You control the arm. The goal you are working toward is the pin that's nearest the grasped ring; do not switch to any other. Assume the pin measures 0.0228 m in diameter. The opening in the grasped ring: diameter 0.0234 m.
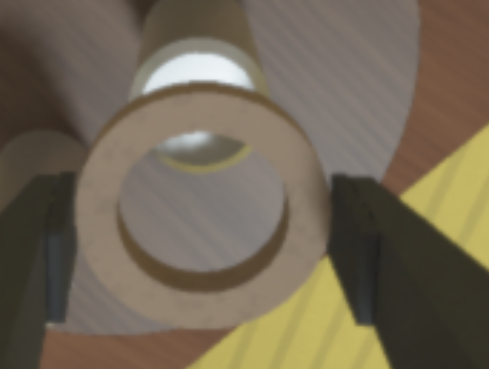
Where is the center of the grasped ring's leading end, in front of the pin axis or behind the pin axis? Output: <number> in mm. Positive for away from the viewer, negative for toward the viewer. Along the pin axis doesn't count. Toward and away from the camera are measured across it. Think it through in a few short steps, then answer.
Leading end at (201, 196), pin at (199, 110)
Gap along the axis ≈ 18.5 mm
Pushed straight on, it lands at (199, 150)
Its miss has a component of 39.3 px away from the viewer
Scale that way ≈ 5.92 px/mm
Offset = 39.3 / 5.92 = 6.6 mm
=> 6.6
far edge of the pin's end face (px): (201, 165)
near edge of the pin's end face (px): (197, 53)
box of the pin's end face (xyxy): [141, 53, 258, 165]
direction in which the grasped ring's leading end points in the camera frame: [0.06, -0.26, 0.96]
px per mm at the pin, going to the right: 6.3
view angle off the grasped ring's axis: 23 deg
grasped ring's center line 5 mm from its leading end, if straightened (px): (201, 210)
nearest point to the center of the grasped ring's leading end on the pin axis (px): (201, 152)
